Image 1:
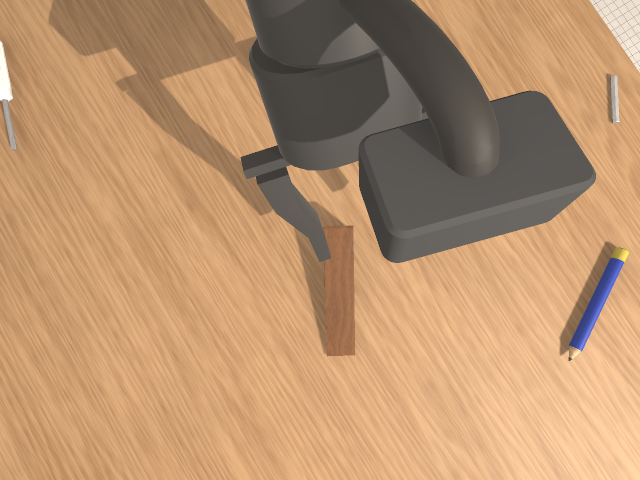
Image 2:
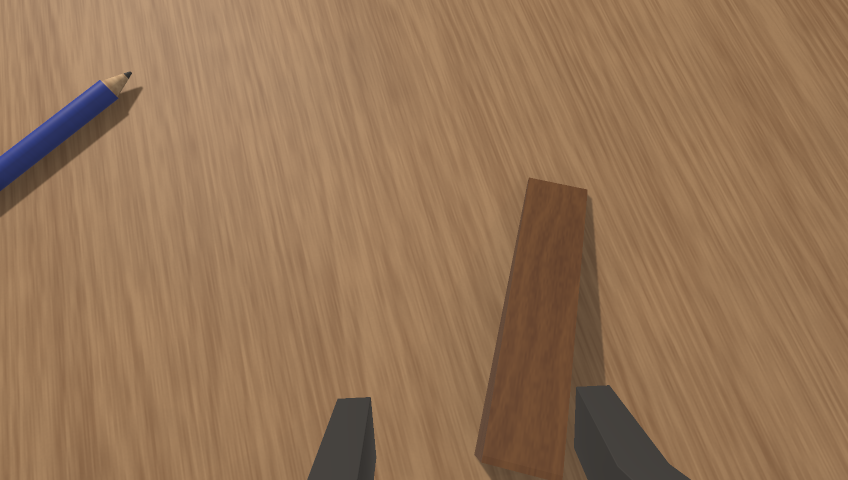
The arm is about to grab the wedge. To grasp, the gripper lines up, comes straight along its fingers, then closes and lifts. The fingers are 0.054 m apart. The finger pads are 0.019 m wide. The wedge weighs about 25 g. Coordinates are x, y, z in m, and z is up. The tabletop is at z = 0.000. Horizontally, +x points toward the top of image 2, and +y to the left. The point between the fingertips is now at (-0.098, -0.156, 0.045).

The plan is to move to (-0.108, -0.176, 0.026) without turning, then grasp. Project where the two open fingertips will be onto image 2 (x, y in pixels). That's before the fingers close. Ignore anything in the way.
(446, 463) and (630, 454)

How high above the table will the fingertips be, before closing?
0.026 m

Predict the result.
It's held firmly, and lifts cleanly.

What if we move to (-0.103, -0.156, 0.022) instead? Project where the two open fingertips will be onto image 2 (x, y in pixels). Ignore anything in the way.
(381, 445) and (557, 436)
